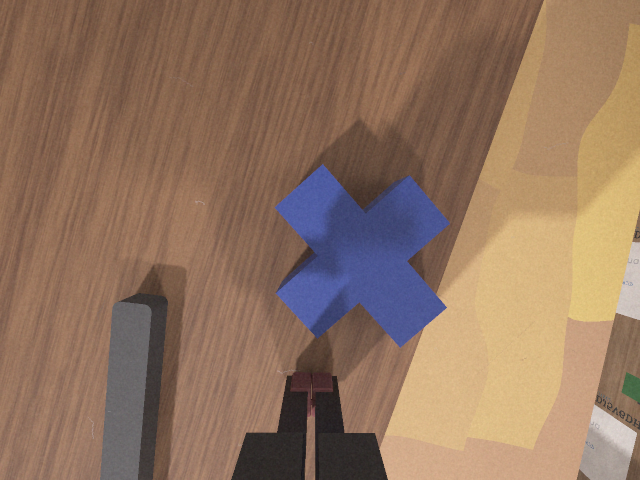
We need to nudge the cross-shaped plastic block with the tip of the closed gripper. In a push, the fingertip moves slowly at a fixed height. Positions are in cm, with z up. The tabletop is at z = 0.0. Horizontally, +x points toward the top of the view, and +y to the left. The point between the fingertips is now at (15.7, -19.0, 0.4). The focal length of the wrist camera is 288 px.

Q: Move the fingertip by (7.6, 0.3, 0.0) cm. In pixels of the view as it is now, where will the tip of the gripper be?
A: (305, 240)

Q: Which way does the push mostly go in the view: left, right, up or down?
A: up

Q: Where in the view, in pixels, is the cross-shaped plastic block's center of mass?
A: (358, 254)

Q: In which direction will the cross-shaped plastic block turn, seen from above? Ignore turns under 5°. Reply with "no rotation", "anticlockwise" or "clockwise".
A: clockwise
